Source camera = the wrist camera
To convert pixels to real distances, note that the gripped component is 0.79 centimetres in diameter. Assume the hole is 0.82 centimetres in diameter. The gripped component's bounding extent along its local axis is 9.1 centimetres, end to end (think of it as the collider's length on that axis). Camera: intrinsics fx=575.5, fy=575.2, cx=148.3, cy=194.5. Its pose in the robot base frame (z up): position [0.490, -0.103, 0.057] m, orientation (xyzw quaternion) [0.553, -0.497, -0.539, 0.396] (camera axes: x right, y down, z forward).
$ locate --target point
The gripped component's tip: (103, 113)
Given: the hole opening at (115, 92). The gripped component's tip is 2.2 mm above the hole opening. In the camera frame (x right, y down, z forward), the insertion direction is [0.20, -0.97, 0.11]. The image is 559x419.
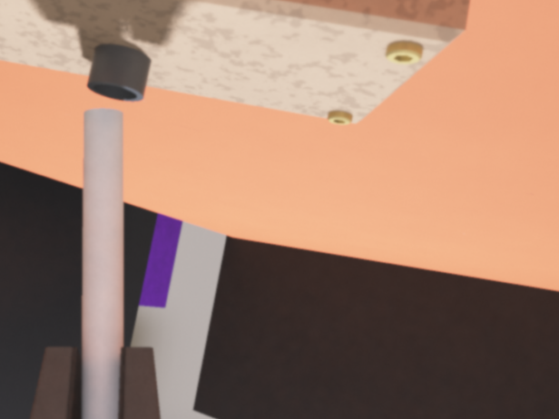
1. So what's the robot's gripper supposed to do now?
Tilt the gripped component's rear end 12.0° to the left, pivoting on its tip. Move the gripped component 1 mm to the right and 9 mm nearer to the camera. Then push it straight in.
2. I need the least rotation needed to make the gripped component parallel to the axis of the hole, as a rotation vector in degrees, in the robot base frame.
[-12, 1, 0]
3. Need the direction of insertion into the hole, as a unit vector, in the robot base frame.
[0.00, 0.00, -1.00]
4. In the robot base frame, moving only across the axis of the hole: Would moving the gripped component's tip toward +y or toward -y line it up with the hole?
-y
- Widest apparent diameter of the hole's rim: 45 px
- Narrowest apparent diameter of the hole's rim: 12 px
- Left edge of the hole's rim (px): (93, 86)
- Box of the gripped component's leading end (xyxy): [83, 108, 123, 117]
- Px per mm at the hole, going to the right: 5.5
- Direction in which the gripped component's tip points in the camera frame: [-0.01, -0.99, 0.11]
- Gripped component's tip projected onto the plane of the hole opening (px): (105, 102)
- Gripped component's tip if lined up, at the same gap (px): (112, 103)
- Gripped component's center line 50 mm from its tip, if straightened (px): (47, 365)
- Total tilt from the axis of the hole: 12.0°
